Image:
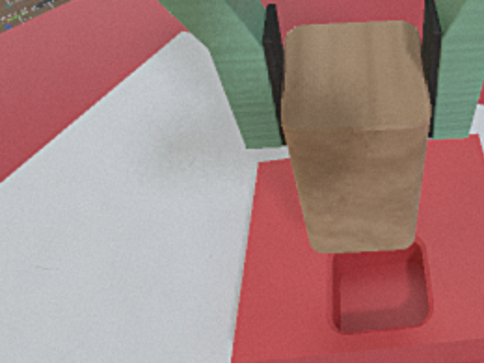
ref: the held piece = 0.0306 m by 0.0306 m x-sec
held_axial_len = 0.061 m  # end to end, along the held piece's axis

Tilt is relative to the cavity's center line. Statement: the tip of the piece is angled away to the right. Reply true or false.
false
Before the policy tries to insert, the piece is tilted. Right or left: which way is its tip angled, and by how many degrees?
Left, 5.3 degrees
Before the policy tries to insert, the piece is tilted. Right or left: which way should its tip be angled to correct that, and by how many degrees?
Right, 5.3 degrees
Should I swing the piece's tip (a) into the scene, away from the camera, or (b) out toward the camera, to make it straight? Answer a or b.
b
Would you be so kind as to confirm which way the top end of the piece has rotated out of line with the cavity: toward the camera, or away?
Toward
